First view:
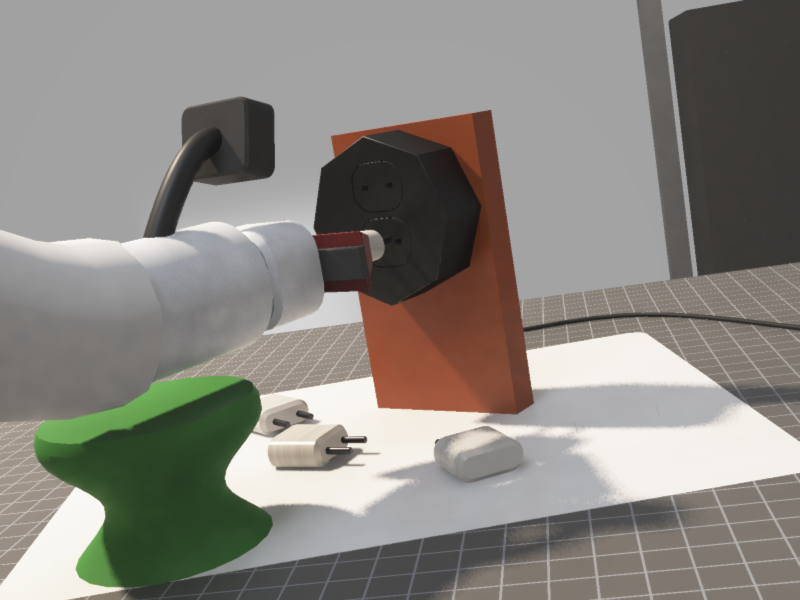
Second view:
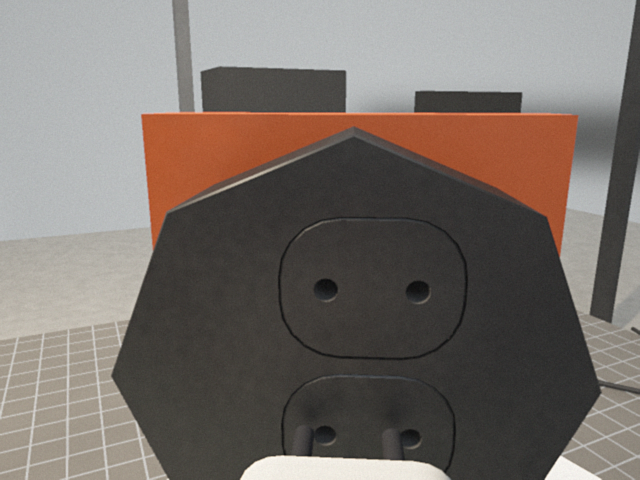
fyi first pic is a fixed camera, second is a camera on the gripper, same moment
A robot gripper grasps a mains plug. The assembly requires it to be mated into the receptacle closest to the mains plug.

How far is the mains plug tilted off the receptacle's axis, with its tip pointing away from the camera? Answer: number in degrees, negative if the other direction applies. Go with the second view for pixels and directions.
0
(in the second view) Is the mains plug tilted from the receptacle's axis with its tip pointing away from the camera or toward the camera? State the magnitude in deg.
0 degrees
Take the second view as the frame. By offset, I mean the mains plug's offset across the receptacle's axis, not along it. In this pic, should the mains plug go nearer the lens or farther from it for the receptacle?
Farther
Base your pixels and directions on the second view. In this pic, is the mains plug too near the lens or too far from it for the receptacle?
Too near
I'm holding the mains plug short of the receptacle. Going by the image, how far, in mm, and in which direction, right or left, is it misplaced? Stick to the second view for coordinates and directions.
4.3 mm, left
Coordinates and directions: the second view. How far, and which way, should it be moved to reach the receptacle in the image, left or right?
4.3 mm right
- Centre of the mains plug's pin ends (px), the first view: (377, 240)
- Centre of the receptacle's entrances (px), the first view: (386, 242)
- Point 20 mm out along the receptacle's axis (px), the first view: (366, 248)
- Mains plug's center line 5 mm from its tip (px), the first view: (372, 241)
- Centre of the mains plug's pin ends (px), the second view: (347, 434)
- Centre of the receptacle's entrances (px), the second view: (367, 437)
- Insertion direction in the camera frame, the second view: [0.06, -0.26, 0.96]
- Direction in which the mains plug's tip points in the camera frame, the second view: [0.06, -0.26, 0.96]
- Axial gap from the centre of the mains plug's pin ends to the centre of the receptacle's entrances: 2.3 mm
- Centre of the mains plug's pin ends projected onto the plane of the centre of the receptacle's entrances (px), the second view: (348, 427)
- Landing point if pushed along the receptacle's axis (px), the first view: (379, 239)
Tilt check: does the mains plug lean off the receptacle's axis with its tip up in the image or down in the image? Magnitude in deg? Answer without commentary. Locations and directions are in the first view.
0 degrees
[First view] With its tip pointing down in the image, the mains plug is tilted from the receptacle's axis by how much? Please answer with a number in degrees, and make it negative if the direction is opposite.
0
